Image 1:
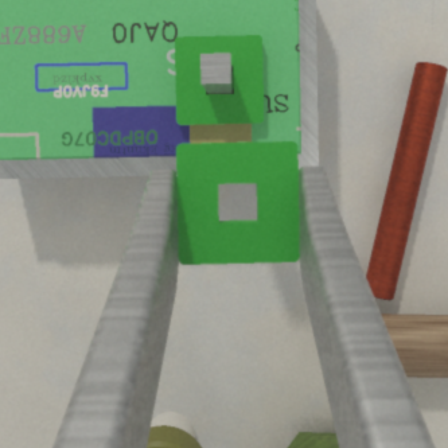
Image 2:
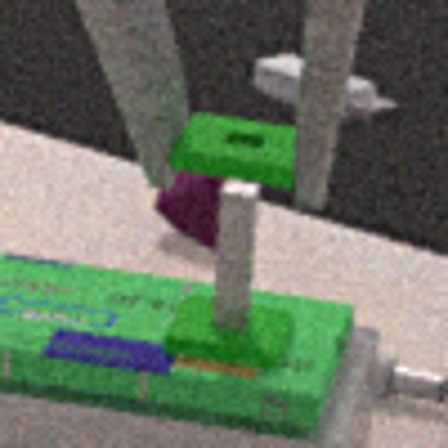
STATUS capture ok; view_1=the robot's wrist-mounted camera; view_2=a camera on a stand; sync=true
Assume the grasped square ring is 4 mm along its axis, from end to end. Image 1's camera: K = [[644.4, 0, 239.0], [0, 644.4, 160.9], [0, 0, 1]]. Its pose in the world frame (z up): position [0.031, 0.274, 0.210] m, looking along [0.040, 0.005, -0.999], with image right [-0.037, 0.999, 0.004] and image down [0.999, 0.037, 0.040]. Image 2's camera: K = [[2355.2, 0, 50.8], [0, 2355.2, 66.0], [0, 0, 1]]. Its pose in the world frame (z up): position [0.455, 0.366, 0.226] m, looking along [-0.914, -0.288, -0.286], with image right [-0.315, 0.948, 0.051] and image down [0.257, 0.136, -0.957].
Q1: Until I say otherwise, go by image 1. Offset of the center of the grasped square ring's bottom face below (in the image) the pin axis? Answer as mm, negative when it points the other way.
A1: 27.5
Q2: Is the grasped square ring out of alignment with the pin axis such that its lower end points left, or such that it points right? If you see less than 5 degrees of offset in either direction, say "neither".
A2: neither
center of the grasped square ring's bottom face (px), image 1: x=237, y=201
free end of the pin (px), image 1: x=215, y=68
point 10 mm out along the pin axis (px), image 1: x=214, y=63
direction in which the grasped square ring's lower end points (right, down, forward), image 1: [-0.03, -0.04, 1.00]
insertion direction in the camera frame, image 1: [0.00, -0.04, 1.00]
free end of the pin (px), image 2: x=240, y=187
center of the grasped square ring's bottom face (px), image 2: x=241, y=160
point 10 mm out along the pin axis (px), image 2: x=244, y=140
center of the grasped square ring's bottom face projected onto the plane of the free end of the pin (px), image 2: x=235, y=236
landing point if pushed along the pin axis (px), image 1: x=237, y=194
